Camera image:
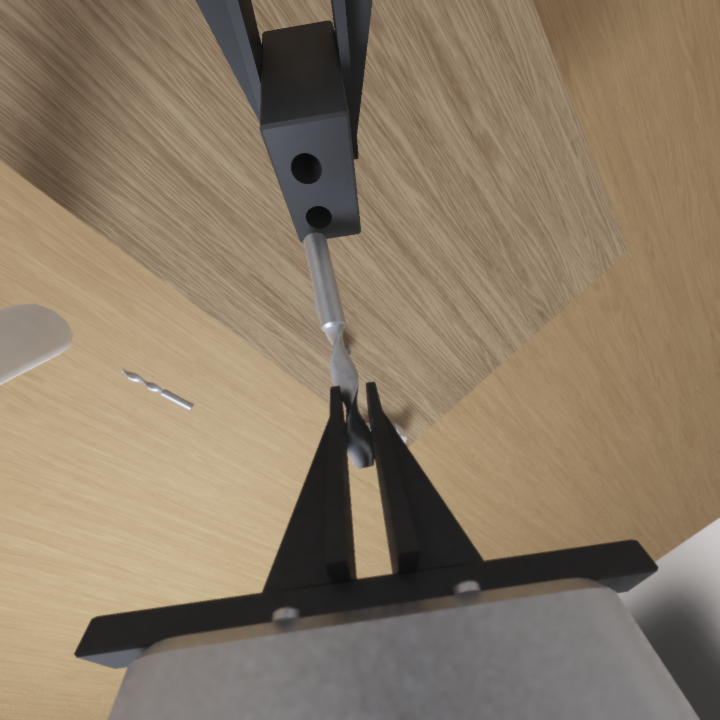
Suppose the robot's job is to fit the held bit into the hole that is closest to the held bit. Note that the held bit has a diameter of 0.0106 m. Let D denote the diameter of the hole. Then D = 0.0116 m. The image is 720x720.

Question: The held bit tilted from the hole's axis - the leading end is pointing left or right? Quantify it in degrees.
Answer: Left, 6.7°
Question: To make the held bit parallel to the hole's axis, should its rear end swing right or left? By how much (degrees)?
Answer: Left, 6.7°
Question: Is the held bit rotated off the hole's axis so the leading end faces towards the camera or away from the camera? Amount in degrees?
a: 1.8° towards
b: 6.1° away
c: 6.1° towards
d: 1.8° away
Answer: c
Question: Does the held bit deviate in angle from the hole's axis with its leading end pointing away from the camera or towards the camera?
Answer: Towards
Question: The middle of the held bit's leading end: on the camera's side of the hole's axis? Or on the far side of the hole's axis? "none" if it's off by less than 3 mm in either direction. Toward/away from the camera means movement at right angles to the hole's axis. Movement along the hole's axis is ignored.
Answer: Far side
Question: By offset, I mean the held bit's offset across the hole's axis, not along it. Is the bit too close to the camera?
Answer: No.
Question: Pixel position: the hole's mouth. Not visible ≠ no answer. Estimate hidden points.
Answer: (318,217)
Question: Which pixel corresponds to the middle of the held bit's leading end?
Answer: (314,239)
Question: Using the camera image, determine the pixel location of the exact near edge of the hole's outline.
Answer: (318,205)
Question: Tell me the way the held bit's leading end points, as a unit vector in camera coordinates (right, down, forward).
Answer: [-0.23, -0.94, 0.26]
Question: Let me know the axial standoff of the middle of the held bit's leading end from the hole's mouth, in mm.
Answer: 6.4 mm
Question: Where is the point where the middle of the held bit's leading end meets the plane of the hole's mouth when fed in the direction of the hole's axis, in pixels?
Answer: (313,229)
